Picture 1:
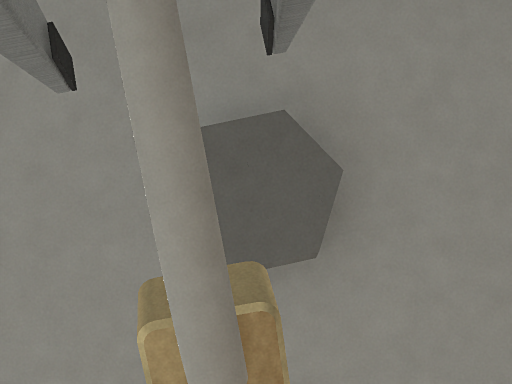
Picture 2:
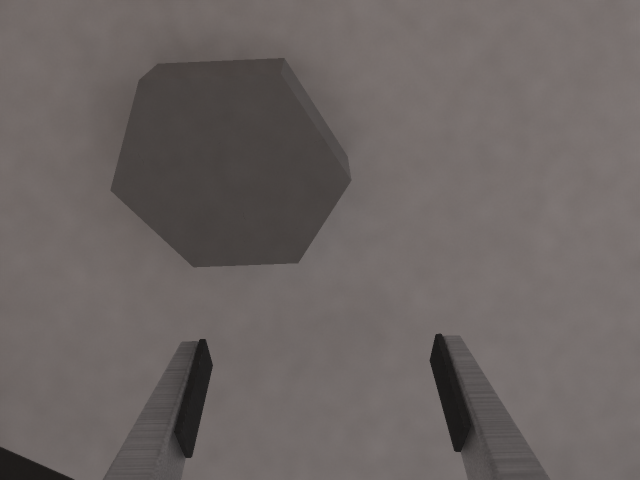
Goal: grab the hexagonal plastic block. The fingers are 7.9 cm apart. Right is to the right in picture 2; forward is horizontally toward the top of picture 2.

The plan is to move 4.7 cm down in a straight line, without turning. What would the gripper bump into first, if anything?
The table
